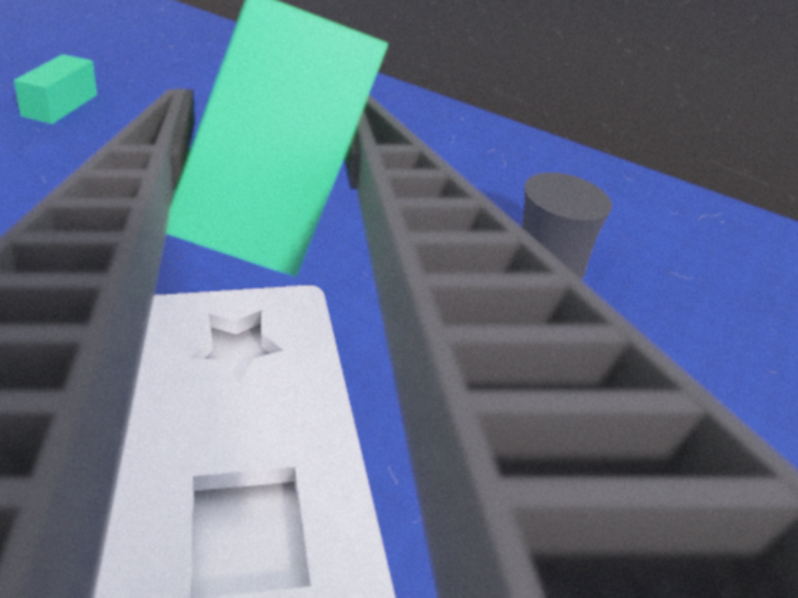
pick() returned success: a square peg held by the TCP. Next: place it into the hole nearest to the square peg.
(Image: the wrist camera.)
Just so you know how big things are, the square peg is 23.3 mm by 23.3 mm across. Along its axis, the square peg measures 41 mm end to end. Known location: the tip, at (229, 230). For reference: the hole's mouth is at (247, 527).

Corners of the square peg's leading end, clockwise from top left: (174, 191), (283, 229), (297, 277), (162, 231)
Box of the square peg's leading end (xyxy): [162, 191, 297, 277]
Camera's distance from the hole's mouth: 18.0 cm
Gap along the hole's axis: 87 mm
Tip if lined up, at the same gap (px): (241, 239)
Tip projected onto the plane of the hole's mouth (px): (238, 516)

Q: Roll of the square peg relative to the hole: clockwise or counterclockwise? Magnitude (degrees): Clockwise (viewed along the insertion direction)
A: Clockwise, 5.1°

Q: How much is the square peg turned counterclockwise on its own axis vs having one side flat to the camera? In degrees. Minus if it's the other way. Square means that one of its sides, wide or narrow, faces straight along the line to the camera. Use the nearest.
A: 7.2

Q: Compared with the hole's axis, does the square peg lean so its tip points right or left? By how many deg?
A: Left, 21.8°

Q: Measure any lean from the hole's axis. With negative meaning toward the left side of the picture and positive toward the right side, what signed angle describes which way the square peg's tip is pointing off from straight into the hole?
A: -21.8°

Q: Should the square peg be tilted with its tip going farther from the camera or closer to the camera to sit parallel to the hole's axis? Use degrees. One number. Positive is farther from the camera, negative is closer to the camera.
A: 20.2

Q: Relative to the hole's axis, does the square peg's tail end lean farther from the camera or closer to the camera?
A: Farther

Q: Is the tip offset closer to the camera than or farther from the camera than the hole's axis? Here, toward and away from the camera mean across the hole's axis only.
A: Farther

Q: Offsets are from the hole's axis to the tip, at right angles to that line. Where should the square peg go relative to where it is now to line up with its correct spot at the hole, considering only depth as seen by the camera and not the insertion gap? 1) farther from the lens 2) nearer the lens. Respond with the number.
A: 2
